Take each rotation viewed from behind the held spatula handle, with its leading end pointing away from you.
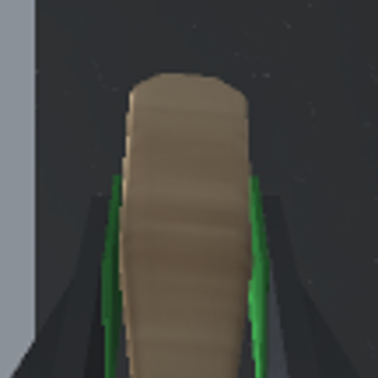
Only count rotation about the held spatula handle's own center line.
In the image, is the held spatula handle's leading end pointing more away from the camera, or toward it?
away
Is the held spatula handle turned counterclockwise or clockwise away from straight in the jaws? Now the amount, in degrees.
clockwise, 6.1°
